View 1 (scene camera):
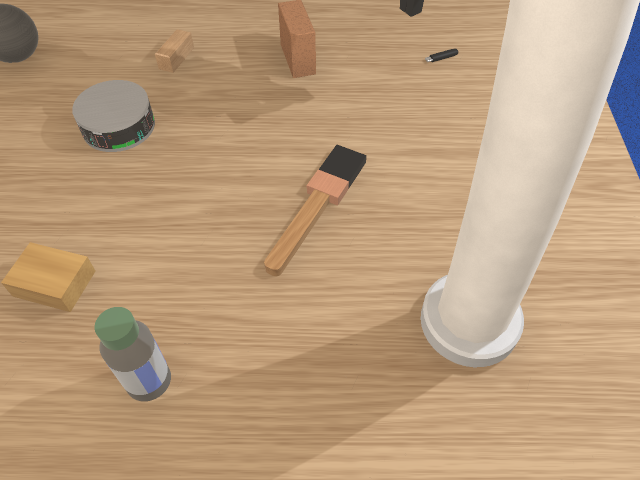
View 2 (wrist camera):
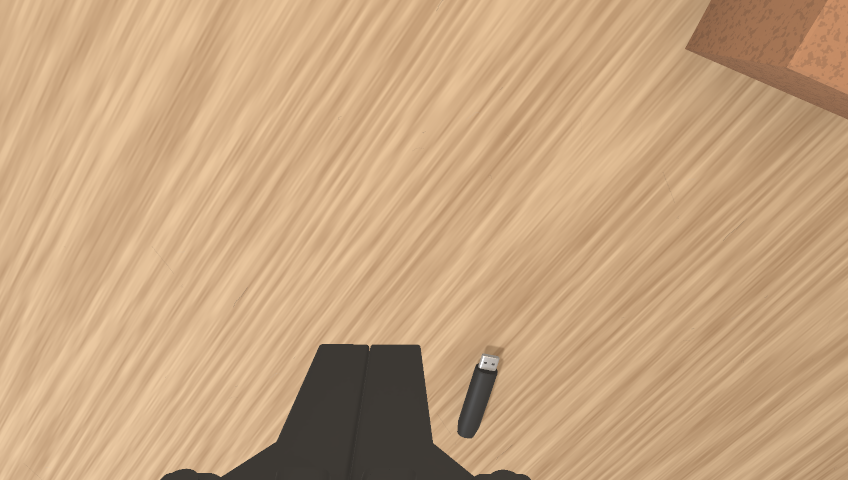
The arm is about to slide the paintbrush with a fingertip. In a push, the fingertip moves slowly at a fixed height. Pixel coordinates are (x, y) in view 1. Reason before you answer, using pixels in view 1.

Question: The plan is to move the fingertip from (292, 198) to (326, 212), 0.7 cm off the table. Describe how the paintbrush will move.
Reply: Center of mass: (320, 198)
Looking along the push, its line passes 1.4 cm right of the center of mass.
Pushing on the right turns it counterclockwise.
Answer: It slides, and turns counterclockwise by about 25° (seen from above).
